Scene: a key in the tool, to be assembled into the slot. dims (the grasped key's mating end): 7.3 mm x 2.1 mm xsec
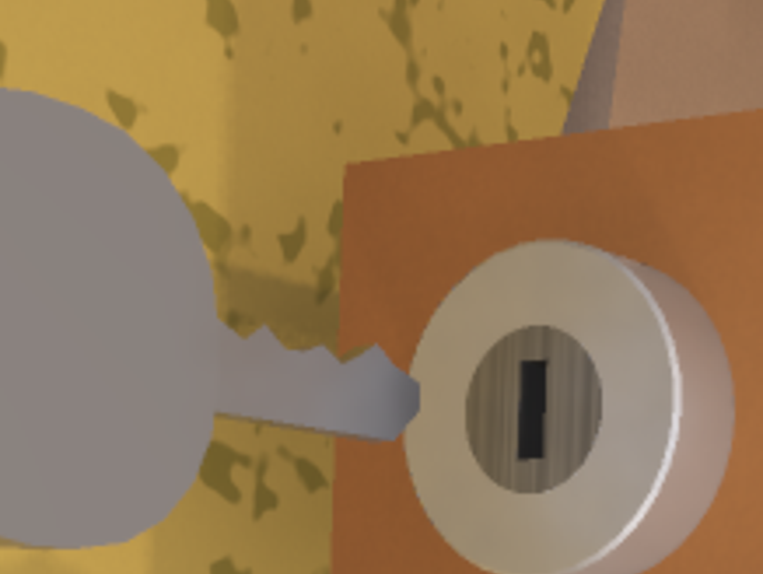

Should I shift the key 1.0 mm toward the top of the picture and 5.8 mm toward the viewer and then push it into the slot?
No. Turn the key 3° clockwise, as seen from its tail end. Then make that move, and guide it straight in.

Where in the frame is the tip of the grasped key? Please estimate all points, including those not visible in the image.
(408, 398)

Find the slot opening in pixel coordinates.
(532, 409)

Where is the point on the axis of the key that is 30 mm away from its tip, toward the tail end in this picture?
(108, 339)

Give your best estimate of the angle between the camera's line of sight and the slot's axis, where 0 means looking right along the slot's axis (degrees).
36°

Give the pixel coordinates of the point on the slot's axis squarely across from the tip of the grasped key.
(469, 396)

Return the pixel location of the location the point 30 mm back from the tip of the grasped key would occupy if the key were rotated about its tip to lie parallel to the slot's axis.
(108, 339)

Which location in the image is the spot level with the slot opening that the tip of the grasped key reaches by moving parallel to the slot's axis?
(473, 410)

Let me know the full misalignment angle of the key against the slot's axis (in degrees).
0°
